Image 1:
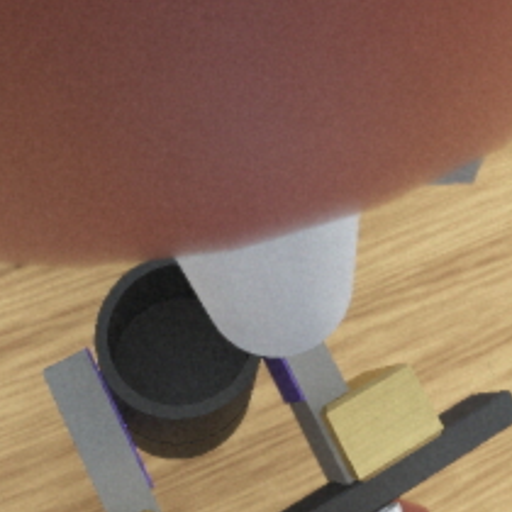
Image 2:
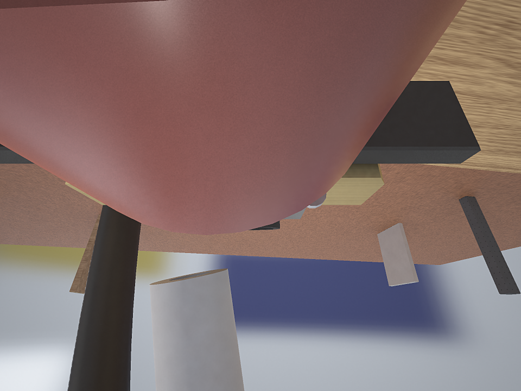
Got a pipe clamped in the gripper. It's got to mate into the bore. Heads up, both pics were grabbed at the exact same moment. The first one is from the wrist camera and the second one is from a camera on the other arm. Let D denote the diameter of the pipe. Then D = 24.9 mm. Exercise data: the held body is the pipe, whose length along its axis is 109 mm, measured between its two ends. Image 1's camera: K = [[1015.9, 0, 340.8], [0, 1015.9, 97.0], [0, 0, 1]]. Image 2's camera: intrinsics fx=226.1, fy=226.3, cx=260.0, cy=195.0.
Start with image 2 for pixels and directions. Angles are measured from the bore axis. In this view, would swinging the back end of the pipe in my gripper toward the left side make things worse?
No

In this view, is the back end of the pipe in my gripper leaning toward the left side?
No

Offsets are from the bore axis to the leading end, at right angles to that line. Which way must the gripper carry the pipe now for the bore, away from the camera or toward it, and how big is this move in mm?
Away from the camera, 1 mm.

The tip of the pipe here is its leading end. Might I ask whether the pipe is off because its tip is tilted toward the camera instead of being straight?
No
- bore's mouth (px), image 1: [181, 332]
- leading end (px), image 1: [277, 280]
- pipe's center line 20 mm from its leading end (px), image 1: [271, 251]
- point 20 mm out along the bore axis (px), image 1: [181, 295]
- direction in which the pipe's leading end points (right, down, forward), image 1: [-0.01, 0.39, 0.92]
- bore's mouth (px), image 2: [239, 228]
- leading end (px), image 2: [190, 275]
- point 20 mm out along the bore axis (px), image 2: [238, 286]
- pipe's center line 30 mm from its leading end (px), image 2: [200, 377]
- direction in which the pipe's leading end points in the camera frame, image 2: [-0.17, -0.96, 0.22]
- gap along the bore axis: 16 mm
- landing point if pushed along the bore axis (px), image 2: [193, 228]
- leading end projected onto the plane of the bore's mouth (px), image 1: [270, 310]

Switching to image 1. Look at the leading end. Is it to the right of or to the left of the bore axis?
right

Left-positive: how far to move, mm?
15 mm
